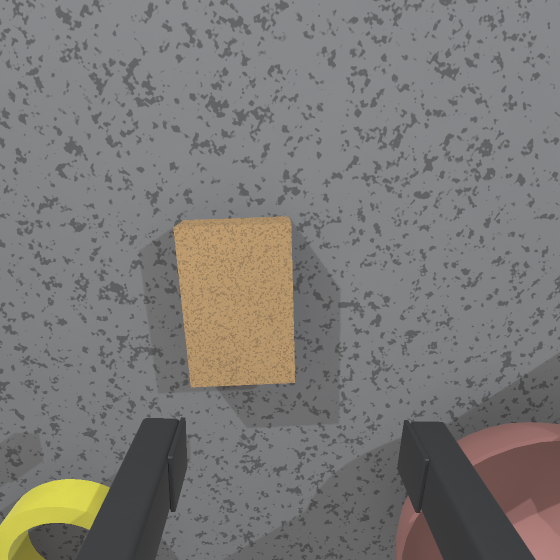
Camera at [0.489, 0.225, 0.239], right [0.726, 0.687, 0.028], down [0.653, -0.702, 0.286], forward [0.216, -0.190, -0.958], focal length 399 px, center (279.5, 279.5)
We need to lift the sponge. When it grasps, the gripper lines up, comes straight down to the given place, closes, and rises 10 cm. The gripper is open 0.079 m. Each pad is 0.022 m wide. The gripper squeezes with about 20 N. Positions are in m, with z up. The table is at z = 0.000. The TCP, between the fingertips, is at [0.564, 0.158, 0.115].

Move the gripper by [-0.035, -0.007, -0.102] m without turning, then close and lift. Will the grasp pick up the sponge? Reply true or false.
true
